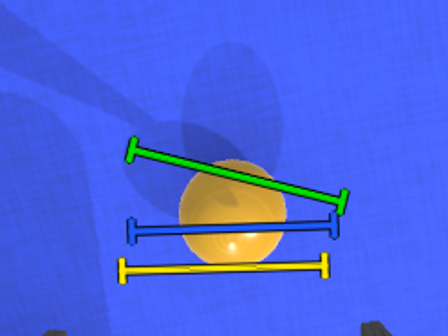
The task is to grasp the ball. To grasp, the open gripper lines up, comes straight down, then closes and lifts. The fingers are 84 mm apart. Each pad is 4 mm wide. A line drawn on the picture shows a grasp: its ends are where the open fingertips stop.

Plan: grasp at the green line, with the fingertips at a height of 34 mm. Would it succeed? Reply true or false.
false
